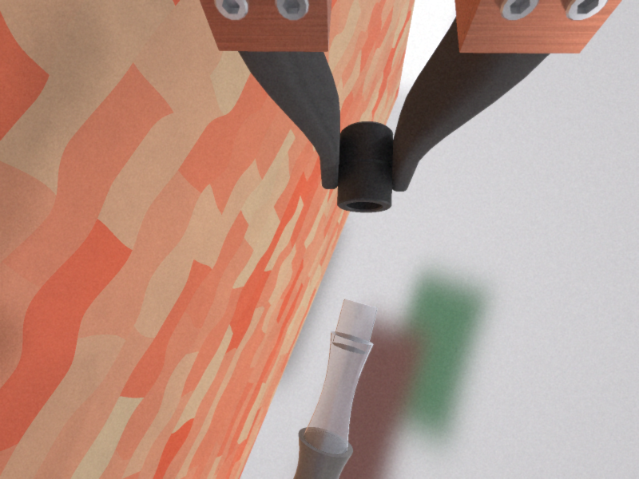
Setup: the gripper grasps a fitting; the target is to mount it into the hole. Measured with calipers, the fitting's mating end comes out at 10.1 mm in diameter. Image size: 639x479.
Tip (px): (360,303)
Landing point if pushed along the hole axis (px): (363,206)
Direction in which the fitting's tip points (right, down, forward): [0.27, -0.95, 0.13]
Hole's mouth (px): (363,206)
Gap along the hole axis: 29.0 mm
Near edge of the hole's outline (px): (364,202)
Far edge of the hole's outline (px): (363,210)
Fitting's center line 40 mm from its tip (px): (324,444)
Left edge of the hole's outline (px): (346,206)
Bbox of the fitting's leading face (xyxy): [344, 298, 376, 307]
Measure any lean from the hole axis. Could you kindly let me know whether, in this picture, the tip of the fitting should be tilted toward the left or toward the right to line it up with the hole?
The tip should be tilted toward the left.
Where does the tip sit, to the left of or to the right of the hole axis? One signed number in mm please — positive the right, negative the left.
0.0
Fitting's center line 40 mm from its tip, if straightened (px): (355,450)
